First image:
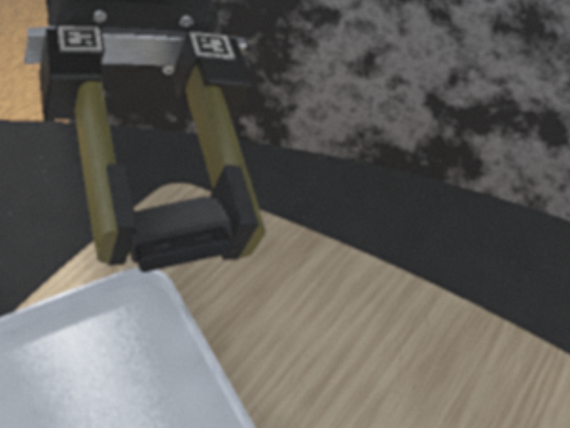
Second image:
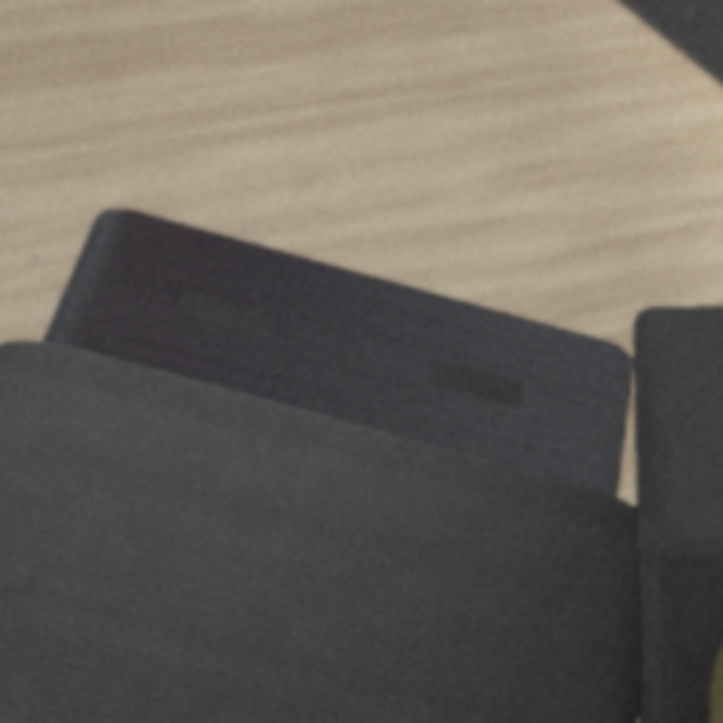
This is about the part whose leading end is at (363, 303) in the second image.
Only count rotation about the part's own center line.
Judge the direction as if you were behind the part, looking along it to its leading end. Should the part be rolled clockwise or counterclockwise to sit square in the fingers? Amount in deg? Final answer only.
Counterclockwise, 15.7°
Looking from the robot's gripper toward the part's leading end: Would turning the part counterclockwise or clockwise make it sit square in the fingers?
Counterclockwise
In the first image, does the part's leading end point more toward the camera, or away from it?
Toward
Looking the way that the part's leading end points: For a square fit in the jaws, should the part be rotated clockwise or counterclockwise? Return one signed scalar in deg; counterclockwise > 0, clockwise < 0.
15.7
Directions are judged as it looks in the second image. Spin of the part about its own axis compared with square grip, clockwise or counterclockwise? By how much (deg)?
Clockwise, 15.7°
